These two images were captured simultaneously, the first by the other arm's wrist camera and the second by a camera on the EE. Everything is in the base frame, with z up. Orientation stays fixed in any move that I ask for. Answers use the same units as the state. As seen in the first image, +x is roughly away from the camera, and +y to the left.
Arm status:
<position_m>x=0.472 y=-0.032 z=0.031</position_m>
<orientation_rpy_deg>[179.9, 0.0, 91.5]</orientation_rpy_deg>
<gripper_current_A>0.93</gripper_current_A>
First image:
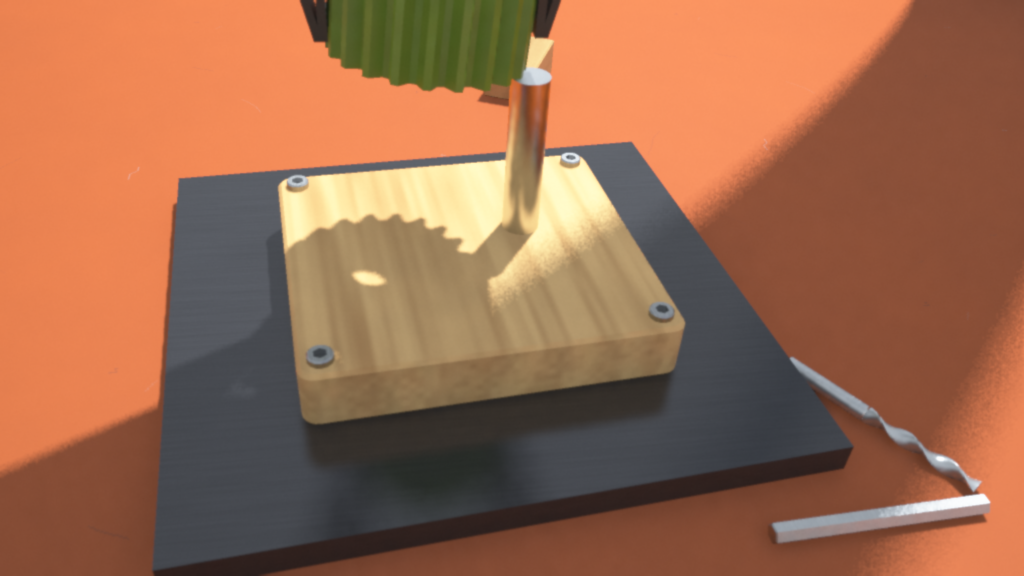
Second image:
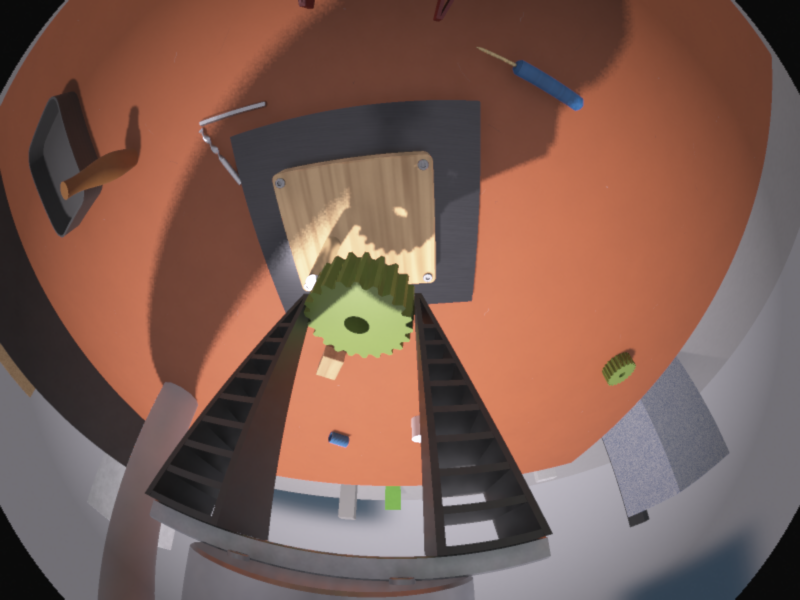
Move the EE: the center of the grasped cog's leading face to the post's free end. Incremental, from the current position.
x=-0.002 y=-0.025 z=-0.004

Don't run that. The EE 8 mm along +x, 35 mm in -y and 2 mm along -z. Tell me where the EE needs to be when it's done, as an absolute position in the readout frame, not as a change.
x=0.480 y=-0.067 z=0.029
